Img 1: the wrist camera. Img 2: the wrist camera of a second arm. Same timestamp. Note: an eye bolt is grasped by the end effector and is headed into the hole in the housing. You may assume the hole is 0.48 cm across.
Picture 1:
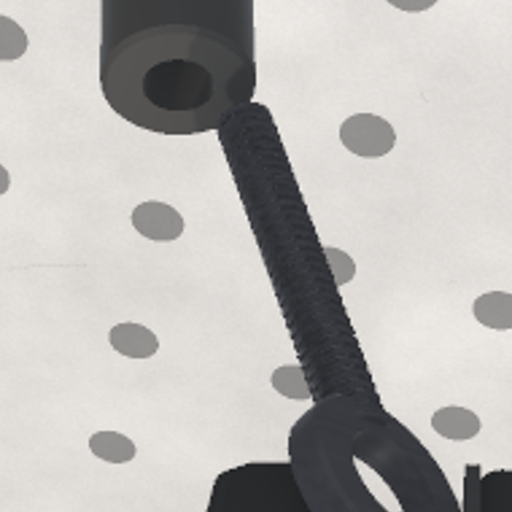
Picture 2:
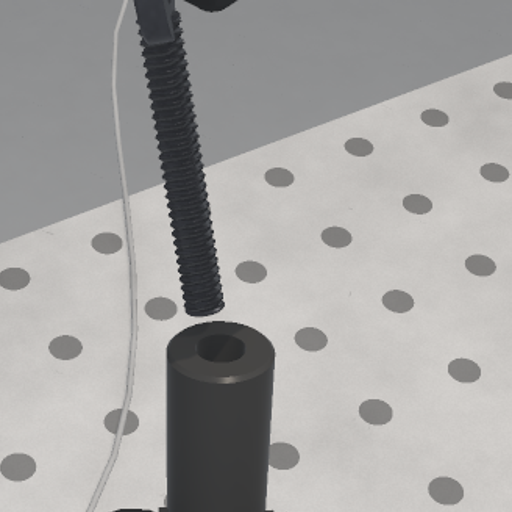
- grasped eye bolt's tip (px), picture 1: (243, 121)
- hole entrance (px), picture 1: (178, 85)
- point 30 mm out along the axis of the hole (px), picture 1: (183, 459)
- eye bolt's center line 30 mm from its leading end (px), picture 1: (376, 479)
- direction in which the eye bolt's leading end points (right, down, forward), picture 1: [-0.30, -0.81, 0.51]
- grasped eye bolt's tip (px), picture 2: (205, 309)
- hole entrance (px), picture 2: (220, 348)
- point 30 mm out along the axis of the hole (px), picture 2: (229, 22)
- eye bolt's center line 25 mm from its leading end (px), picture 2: (160, 34)
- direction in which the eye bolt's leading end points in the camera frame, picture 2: [0.16, 0.83, 0.53]
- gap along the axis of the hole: 1.5 mm
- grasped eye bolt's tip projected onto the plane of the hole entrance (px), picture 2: (204, 322)
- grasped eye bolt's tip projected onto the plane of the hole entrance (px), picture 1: (242, 104)

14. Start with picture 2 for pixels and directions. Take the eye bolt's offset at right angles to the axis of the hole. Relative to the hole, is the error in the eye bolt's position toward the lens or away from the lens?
Away from the lens

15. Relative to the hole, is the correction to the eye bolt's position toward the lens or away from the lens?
Toward the lens

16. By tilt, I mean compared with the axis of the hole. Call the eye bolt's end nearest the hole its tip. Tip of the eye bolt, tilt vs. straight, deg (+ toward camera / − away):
10°

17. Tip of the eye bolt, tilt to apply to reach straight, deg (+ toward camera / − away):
-10°

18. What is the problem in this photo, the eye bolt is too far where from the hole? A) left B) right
A

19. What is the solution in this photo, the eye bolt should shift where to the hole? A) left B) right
B

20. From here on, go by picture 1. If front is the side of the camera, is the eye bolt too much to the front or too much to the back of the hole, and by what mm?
Too much to the back, 1.9 mm.

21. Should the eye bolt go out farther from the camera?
No
